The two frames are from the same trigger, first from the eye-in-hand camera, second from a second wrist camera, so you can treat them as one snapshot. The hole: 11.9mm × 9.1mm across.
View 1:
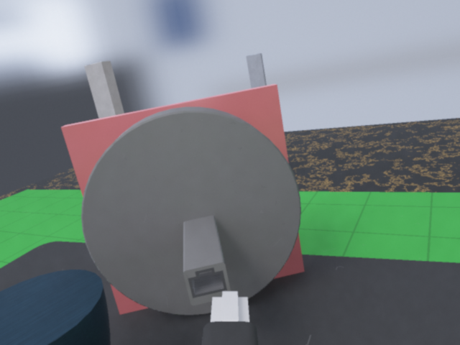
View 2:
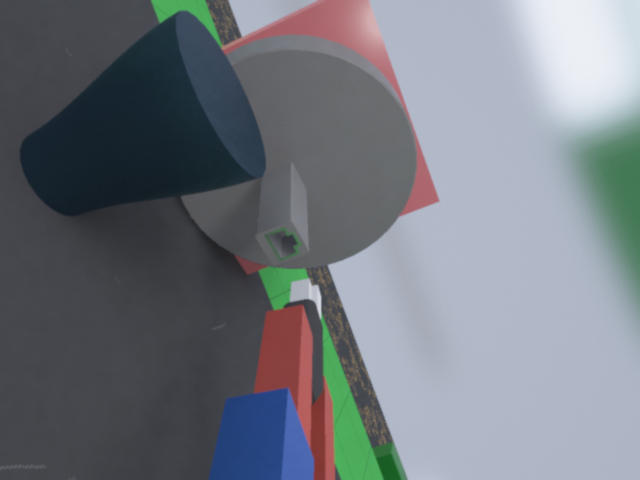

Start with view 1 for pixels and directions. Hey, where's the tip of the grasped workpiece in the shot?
(230, 305)
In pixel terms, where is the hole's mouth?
(207, 284)
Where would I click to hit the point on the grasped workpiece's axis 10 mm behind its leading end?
(230, 325)
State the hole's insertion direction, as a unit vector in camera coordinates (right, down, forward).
[-0.12, -0.26, 0.96]
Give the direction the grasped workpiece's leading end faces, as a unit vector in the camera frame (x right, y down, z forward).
[0.00, -0.27, 0.96]
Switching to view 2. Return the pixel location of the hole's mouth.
(282, 244)
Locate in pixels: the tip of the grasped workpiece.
(304, 293)
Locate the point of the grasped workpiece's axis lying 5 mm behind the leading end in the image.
(304, 301)
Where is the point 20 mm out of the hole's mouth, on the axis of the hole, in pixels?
(281, 275)
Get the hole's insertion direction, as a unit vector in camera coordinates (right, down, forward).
[-0.04, -0.57, 0.82]
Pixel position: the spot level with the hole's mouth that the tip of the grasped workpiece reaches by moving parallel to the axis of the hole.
(303, 252)
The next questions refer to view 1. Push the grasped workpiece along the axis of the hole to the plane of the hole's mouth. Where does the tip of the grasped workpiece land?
(222, 267)
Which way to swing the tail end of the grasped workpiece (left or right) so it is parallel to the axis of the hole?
Right
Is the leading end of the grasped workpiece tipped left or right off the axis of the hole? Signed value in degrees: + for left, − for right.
-7
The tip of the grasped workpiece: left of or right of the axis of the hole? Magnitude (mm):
6.8 mm right
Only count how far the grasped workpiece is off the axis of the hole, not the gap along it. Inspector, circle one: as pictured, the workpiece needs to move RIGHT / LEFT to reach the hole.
Left
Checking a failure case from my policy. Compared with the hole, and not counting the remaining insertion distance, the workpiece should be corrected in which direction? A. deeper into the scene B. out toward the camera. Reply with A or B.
A
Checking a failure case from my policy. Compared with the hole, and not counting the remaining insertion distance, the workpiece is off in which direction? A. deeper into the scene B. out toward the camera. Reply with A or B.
B
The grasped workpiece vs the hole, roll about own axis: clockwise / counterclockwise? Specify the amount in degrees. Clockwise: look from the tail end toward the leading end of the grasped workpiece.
10° clockwise
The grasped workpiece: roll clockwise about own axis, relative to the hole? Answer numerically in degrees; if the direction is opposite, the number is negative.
10
